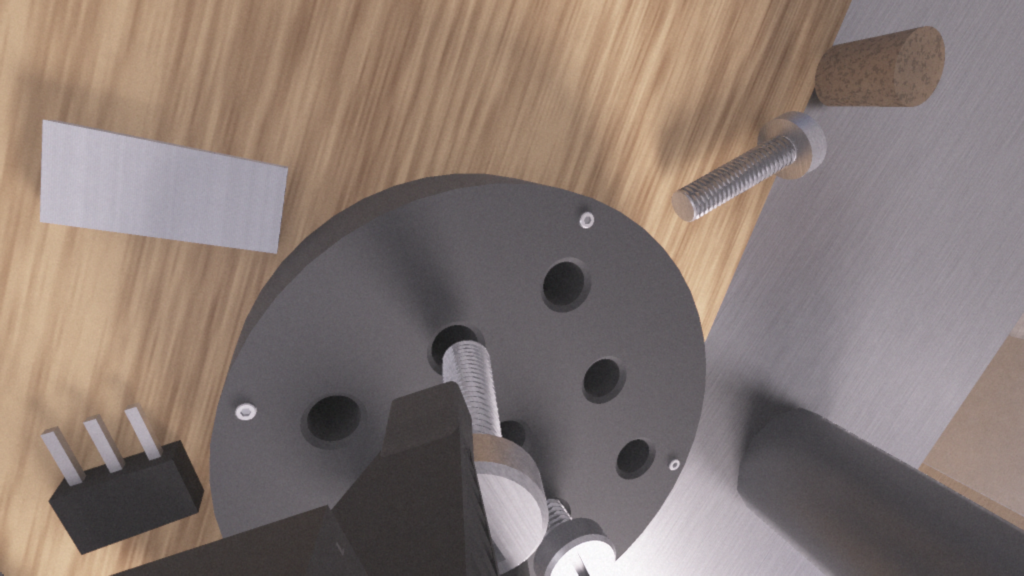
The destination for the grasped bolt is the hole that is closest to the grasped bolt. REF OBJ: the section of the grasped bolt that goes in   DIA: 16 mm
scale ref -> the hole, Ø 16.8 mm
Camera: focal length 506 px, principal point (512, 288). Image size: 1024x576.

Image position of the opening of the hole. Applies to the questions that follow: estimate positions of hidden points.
(456, 349)
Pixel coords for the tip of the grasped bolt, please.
(466, 360)
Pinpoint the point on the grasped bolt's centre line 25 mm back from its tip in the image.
(468, 402)
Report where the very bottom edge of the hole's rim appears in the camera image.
(457, 372)
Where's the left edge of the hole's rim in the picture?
(432, 353)
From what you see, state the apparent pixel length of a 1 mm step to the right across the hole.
2.9
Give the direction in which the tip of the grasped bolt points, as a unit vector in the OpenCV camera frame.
[-0.11, -0.34, 0.94]
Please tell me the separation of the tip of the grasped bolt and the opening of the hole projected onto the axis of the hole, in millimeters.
7.4 mm
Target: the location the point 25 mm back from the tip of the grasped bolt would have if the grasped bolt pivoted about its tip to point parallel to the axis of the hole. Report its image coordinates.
(491, 396)
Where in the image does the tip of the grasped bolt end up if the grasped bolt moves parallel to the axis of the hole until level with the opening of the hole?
(460, 352)
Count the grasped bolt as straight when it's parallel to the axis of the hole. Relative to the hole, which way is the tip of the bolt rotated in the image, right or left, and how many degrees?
Right, 15.5 degrees
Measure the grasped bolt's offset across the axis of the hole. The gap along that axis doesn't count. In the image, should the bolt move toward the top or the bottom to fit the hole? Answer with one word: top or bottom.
top
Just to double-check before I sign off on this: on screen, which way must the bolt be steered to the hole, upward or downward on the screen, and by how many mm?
Upward, 1.0 mm
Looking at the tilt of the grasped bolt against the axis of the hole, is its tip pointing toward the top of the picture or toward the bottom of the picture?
Up
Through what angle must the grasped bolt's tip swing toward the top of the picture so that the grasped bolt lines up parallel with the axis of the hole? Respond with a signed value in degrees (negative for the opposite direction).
-2.5
